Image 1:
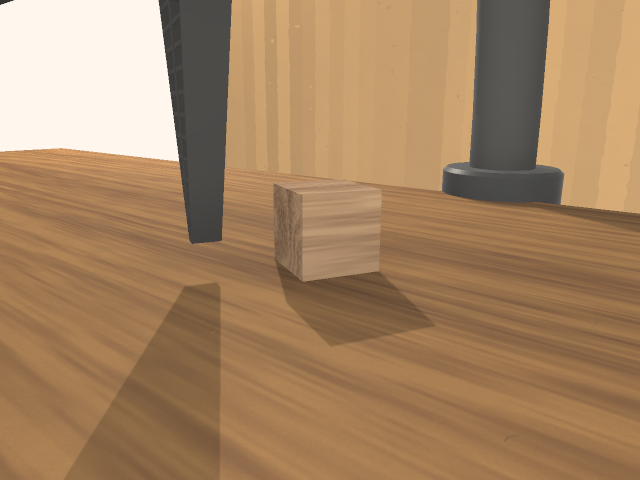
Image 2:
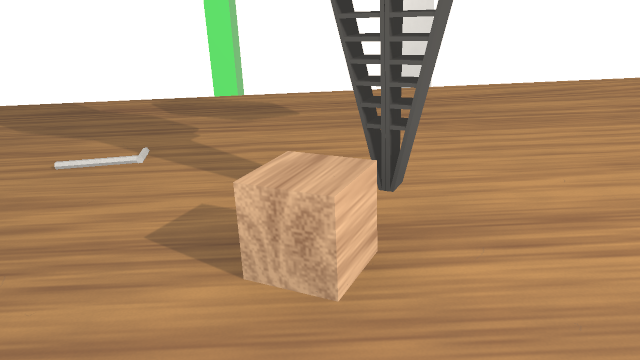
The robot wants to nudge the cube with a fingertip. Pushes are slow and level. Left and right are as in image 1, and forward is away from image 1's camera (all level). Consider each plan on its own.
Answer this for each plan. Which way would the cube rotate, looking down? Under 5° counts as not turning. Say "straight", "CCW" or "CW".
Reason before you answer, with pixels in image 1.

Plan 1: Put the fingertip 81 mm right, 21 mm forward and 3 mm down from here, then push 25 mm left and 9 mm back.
Center of mass: (325, 226)
Path: (399, 236) to (343, 241)
The line of the push goes through the center of mass.
That leaves almost no lever to turn it.
Answer: straight

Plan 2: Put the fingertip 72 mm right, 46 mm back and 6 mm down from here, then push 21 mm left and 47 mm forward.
Center of mass: (325, 226)
Path: (402, 298) to (333, 255)
The line of the push goes through the center of mass.
That leaves almost no lever to turn it.
Answer: straight

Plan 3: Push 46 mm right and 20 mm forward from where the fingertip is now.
Center of mass: (325, 226)
Path: (205, 240) to (319, 229)
Looking along the push, its line passes 11 mm left of the center of mass.
Pushing on the left turns it clockwise.
Answer: CW

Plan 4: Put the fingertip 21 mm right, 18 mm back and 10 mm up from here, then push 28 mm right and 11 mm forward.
Center of mass: (325, 226)
Path: (251, 226) to (328, 220)
Looking along the push, its line passes 14 mm right of the center of mass.
Pushing on the right turns it counterclockwise.
Answer: CCW

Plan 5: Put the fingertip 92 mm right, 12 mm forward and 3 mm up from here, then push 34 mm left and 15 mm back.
Center of mass: (325, 226)
Path: (428, 227) to (349, 235)
Looking along the push, its line passes 15 mm left of the center of mass.
Pushing on the left turns it clockwise.
Answer: CW
